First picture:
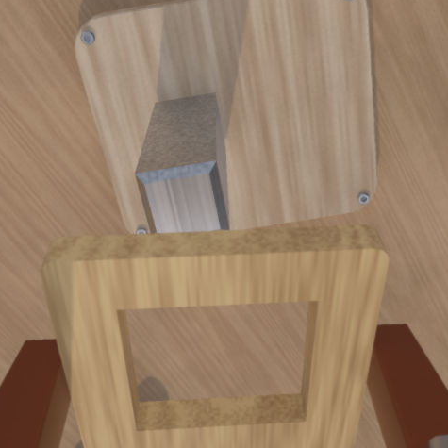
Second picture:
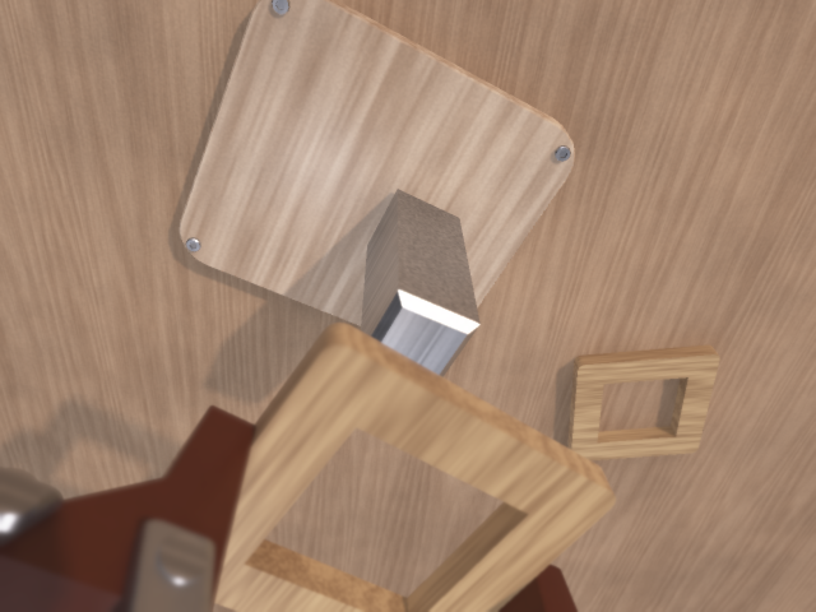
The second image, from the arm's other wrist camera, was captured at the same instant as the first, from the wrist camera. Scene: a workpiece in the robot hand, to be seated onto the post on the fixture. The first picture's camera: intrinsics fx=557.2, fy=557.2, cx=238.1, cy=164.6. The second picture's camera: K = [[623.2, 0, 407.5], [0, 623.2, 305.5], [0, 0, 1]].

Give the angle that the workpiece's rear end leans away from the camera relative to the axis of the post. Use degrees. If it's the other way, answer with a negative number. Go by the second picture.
-6
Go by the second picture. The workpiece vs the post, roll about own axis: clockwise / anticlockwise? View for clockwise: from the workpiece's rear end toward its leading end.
clockwise
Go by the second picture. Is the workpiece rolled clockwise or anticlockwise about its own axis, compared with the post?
clockwise
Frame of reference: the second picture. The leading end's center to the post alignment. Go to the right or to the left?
right
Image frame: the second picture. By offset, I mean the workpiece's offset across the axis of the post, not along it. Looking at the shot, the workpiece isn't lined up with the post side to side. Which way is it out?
Left
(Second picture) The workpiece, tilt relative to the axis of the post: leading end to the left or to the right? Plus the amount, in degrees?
left, 3°
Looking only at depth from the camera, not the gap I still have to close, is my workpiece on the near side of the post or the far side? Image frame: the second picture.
It's on the near side.
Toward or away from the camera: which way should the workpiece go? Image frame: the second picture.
Away from the camera
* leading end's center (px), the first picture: (219,342)
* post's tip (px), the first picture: (183,207)
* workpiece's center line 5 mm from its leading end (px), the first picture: (220,368)
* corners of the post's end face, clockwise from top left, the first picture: (144,184), (209,173), (220,229), (158,239)
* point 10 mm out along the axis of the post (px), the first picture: (181,230)
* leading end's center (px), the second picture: (384,509)
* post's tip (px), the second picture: (418,346)
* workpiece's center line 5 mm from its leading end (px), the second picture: (385,537)
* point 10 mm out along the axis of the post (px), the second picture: (420,378)
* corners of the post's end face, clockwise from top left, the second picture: (402,306), (467,333), (433,383), (370,359)
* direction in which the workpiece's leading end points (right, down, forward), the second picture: [-0.07, -0.47, 0.88]
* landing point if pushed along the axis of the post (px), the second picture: (387,328)
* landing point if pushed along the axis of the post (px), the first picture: (217,206)
